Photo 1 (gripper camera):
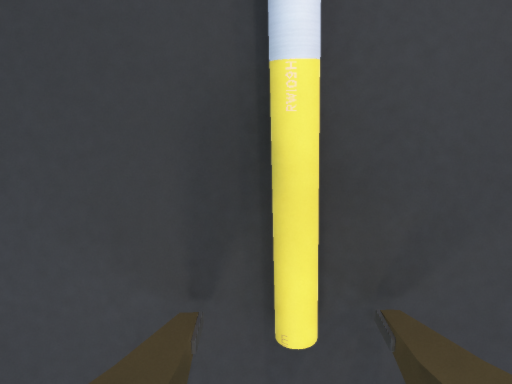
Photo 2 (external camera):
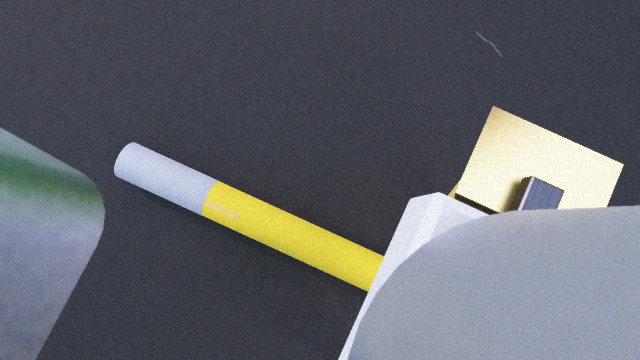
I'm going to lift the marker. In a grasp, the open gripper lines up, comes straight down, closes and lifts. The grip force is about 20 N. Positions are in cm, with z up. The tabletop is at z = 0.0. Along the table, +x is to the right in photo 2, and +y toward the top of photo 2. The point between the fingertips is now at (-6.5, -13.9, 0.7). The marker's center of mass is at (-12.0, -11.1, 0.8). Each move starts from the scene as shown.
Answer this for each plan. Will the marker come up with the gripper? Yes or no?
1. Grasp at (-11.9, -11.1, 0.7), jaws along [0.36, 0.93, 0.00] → Yes
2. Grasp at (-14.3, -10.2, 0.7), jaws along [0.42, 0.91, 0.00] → Yes
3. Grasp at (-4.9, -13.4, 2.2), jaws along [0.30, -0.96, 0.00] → No
